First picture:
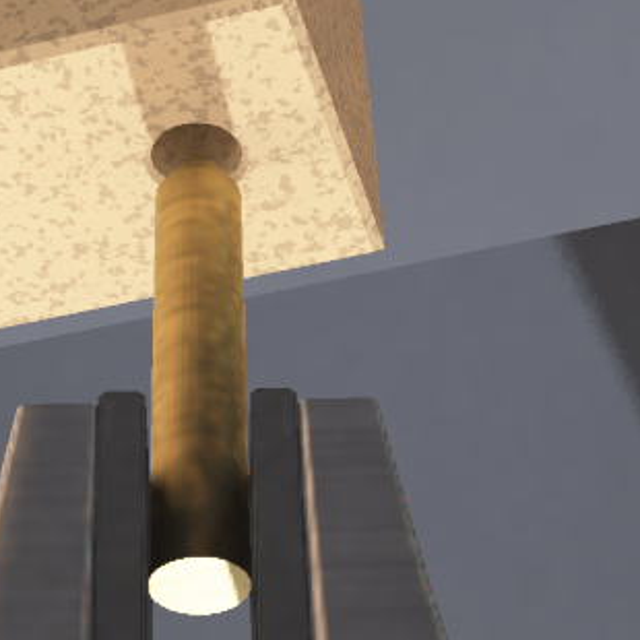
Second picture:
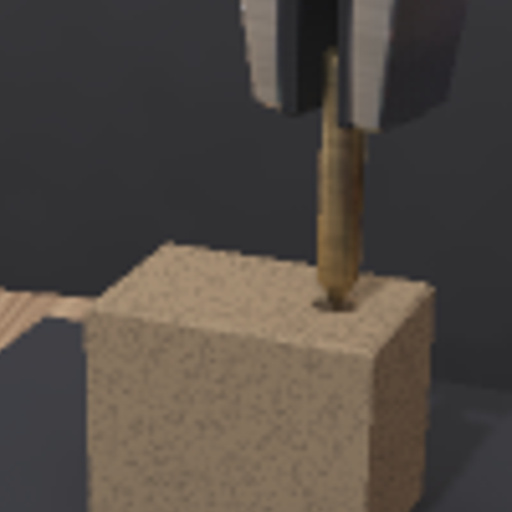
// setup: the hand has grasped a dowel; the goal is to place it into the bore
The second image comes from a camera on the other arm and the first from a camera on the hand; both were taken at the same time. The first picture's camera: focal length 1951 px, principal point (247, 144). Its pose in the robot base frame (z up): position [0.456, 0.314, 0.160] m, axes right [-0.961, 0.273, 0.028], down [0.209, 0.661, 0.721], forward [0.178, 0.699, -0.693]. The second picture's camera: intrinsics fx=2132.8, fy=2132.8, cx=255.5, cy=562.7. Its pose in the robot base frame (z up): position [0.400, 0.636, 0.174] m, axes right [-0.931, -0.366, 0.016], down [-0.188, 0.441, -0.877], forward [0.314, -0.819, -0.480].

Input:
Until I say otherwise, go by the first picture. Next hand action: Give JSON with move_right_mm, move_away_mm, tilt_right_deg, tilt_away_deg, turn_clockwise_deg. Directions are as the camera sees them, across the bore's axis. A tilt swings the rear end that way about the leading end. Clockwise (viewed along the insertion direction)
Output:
{"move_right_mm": -0.1, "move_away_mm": 0.1, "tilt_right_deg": 0, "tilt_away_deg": 2, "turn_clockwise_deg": 0}
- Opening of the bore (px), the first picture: (196, 159)
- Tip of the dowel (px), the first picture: (198, 160)
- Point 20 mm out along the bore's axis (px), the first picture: (200, 418)
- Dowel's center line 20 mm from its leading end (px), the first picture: (199, 414)
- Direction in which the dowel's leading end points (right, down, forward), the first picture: [-0.02, -0.70, 0.71]
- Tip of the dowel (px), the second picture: (336, 301)
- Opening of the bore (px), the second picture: (335, 303)
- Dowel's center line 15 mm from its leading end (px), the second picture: (341, 185)
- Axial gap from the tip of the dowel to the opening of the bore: 0.2 mm
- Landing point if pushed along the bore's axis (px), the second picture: (336, 303)
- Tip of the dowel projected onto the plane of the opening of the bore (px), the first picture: (198, 158)
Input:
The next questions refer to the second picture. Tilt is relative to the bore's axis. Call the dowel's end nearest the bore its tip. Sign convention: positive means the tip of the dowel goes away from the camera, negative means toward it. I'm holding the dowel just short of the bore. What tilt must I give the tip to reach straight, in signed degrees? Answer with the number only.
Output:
1.5
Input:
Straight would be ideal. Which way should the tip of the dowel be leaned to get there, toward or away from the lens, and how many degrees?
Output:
Away from the lens, 1.5°
